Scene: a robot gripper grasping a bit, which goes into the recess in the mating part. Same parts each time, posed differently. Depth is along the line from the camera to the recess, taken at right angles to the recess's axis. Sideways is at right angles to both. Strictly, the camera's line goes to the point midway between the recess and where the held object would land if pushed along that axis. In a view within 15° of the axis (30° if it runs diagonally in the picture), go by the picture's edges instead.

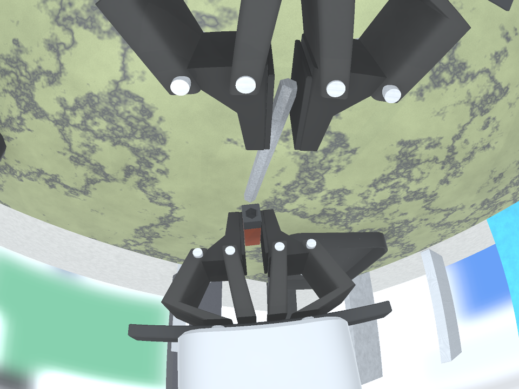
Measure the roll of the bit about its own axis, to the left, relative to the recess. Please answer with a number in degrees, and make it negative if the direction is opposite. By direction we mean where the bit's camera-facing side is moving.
0

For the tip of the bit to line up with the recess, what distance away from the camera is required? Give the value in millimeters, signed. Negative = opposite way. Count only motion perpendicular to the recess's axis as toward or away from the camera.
-3.1

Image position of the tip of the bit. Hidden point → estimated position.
(249, 197)

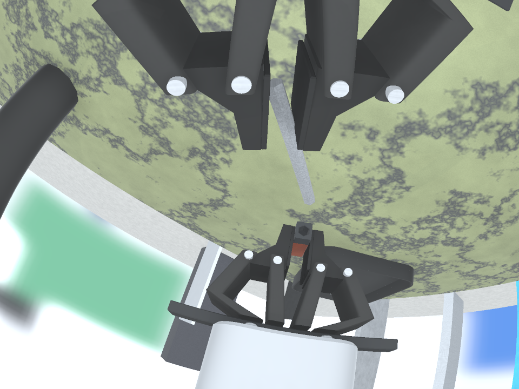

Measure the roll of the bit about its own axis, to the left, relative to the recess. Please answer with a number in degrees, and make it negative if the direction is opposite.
-10

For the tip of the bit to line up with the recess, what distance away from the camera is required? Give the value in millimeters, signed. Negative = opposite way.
-3.6

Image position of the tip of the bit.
(309, 200)

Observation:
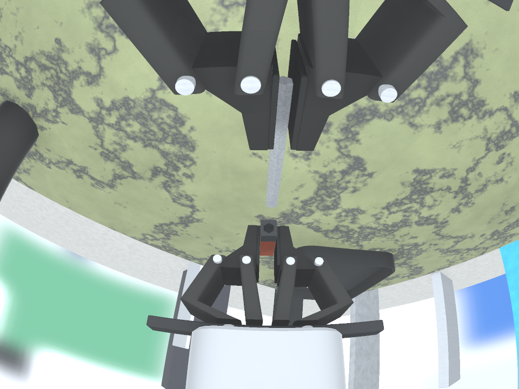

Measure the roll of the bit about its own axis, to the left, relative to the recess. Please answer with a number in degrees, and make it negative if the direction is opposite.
0

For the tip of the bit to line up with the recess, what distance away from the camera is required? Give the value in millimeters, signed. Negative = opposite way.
0.0

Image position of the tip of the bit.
(271, 203)

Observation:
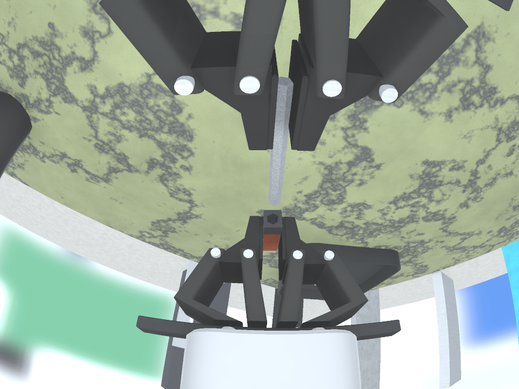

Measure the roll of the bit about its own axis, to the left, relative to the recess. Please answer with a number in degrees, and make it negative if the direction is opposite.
-16

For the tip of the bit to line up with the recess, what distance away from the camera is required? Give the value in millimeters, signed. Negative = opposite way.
-3.8

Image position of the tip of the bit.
(274, 201)

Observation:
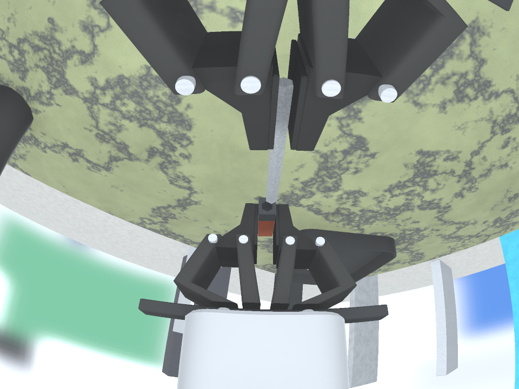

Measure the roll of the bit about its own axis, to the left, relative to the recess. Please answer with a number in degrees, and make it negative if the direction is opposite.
0

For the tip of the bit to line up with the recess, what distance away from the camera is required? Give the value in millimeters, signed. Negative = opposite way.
3.0

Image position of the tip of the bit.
(271, 198)

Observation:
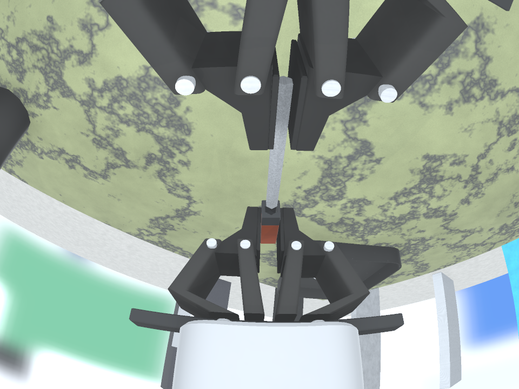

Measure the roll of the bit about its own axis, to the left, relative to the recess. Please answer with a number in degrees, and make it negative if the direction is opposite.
0

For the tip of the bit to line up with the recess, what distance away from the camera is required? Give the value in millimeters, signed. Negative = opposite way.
0.0

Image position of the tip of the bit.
(271, 204)

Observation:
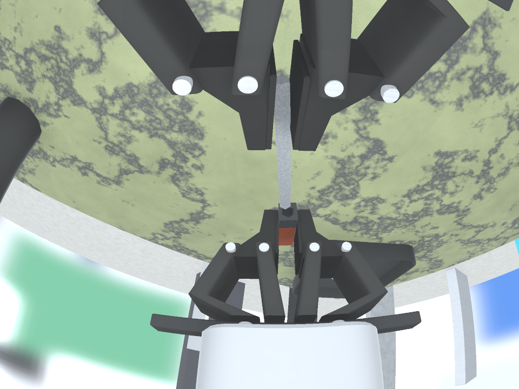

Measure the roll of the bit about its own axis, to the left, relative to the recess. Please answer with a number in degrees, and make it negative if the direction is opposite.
2

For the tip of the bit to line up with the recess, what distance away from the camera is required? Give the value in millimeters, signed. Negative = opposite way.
-0.1

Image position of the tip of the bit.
(285, 204)

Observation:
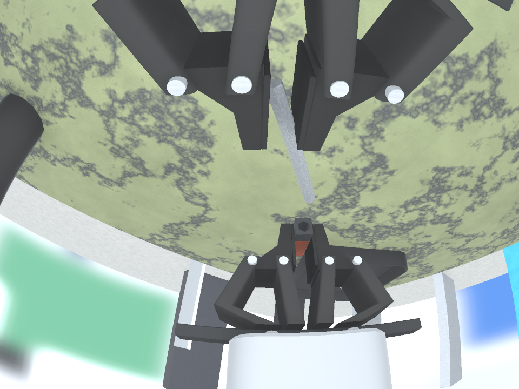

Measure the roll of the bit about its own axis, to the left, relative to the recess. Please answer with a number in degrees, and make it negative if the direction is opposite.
0

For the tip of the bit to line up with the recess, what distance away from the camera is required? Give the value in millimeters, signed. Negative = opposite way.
-4.4

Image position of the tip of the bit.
(309, 198)
